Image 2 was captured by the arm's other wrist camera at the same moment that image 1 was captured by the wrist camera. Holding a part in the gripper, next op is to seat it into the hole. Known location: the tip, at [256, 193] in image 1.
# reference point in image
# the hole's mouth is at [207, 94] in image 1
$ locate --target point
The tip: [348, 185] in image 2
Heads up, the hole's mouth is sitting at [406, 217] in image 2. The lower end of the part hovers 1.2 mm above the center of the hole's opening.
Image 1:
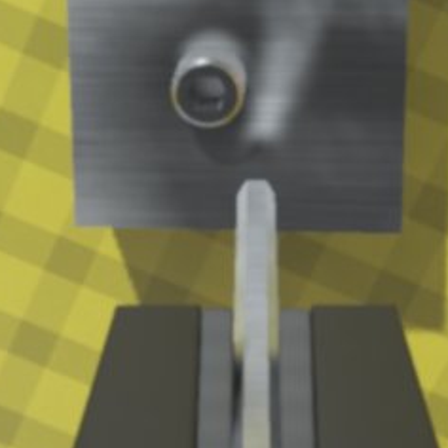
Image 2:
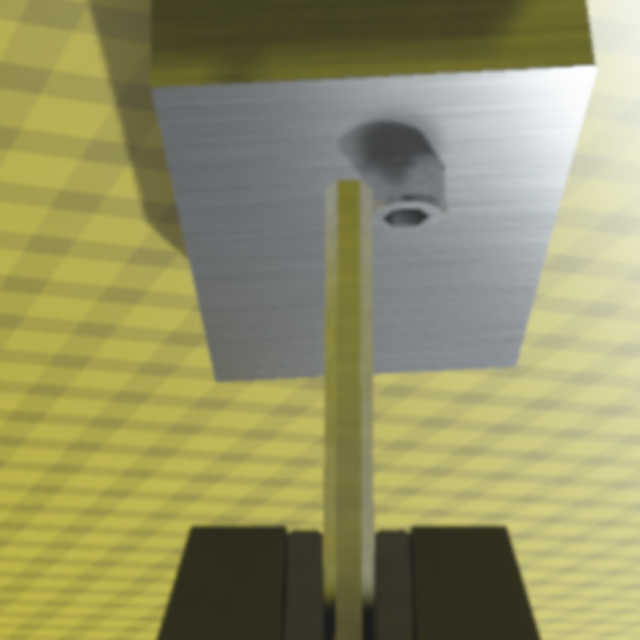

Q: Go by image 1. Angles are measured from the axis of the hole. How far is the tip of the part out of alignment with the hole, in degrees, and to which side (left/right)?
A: 3 degrees, left

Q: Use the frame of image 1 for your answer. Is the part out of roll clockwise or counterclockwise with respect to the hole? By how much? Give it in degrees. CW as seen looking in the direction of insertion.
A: 0°

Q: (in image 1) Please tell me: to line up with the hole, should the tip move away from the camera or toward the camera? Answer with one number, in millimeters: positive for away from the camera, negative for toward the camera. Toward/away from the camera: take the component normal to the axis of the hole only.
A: -7.3
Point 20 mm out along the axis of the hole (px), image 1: [182, 190]
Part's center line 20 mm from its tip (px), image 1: [256, 308]
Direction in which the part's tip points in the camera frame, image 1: [0.00, -0.27, 0.96]
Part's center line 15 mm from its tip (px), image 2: [348, 406]
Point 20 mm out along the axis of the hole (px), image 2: [427, 498]
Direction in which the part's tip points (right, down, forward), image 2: [0.00, -0.90, 0.44]
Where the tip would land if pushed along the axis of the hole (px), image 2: [347, 168]
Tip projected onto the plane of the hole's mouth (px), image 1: [256, 187]

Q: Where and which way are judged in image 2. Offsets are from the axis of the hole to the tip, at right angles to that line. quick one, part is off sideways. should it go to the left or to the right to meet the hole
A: to the right

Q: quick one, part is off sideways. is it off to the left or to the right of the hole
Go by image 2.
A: to the left

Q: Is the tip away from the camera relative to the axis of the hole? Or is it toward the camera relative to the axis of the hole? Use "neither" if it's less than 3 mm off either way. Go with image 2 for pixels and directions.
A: Toward

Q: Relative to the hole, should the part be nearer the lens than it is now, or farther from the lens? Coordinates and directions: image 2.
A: Farther
